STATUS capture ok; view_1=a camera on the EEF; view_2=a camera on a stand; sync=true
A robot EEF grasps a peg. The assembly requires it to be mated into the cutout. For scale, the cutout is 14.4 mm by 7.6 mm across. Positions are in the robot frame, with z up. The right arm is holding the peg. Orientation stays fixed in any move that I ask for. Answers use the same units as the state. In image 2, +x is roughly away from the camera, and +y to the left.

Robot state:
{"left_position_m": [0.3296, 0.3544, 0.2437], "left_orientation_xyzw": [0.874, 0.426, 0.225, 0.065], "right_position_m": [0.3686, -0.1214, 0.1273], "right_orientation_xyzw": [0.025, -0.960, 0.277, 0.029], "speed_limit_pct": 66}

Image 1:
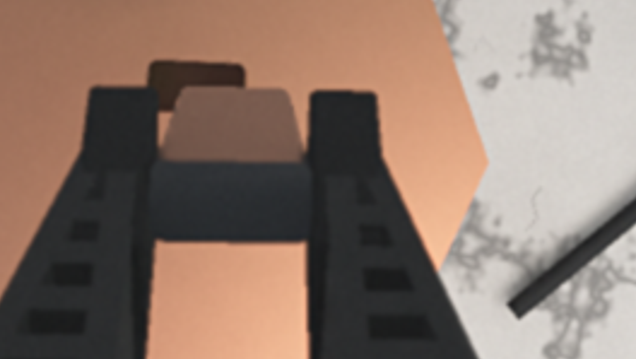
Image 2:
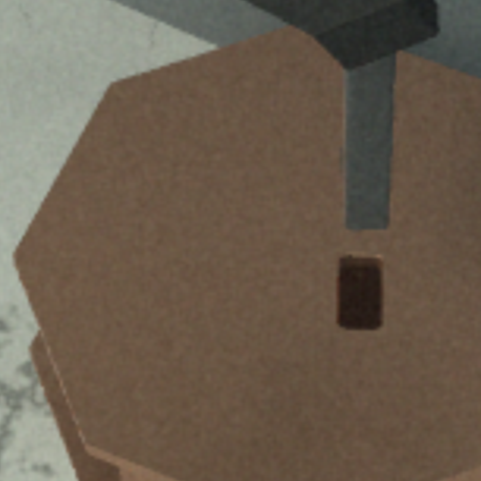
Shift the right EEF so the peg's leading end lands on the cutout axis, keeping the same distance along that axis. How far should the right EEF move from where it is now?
[0.0033, 0.0000, 0.0000]
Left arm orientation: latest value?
[0.874, 0.426, 0.225, 0.065]
